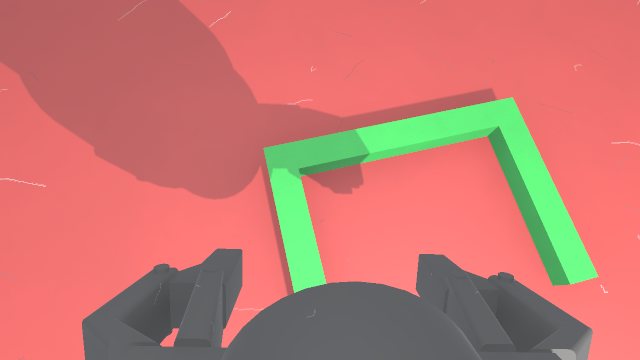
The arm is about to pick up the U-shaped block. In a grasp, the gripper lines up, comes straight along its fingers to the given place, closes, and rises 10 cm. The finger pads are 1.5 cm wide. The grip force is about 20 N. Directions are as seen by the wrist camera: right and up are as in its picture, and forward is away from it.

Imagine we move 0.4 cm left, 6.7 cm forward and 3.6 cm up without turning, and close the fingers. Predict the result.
It's held firmly, and lifts cleanly.

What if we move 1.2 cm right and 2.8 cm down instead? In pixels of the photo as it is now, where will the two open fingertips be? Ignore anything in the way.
(273, 341) and (447, 344)

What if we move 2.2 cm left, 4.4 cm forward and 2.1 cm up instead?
(217, 204) and (350, 208)

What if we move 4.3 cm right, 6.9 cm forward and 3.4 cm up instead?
(343, 178) and (459, 182)

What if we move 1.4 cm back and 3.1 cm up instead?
(233, 188) and (428, 194)
